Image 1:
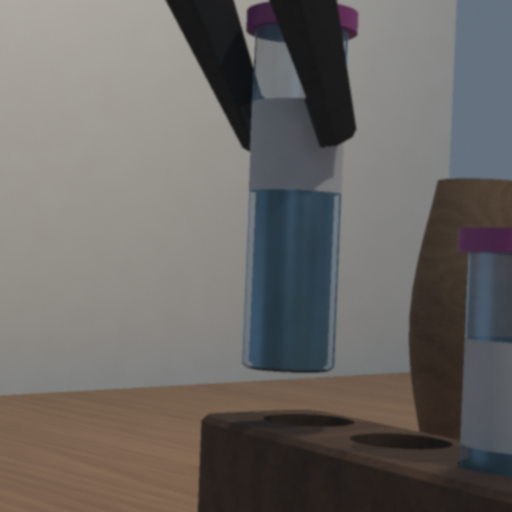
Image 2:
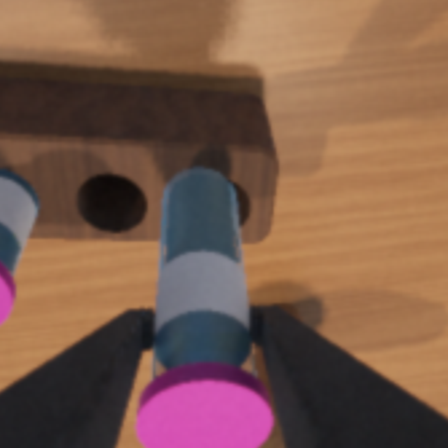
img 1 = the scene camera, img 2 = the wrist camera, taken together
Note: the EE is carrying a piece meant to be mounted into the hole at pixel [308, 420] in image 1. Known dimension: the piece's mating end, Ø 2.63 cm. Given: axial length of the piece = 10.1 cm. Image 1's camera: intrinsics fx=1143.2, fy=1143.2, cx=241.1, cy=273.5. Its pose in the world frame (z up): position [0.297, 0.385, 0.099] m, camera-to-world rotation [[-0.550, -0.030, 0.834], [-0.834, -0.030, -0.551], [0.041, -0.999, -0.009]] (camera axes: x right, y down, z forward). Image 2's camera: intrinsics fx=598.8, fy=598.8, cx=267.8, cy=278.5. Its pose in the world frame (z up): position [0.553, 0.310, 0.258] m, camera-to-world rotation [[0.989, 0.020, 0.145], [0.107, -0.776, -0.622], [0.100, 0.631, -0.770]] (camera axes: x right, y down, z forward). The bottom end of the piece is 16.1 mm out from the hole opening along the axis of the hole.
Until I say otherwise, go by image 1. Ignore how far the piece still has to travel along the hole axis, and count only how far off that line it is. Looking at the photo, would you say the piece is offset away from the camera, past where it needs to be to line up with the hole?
No

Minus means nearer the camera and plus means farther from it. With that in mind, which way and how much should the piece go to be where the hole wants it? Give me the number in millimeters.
+14.3 mm
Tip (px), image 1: (287, 368)
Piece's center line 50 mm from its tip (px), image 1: (295, 192)
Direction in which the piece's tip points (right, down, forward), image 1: [-0.04, 1.00, 0.01]
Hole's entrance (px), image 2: (217, 208)
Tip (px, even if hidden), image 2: (199, 198)
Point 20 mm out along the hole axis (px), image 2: (218, 237)
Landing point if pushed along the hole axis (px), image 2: (199, 176)
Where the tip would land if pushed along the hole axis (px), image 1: (285, 425)

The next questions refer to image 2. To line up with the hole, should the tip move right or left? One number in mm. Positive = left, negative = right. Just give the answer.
-6.4

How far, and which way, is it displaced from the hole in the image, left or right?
6.4 mm left
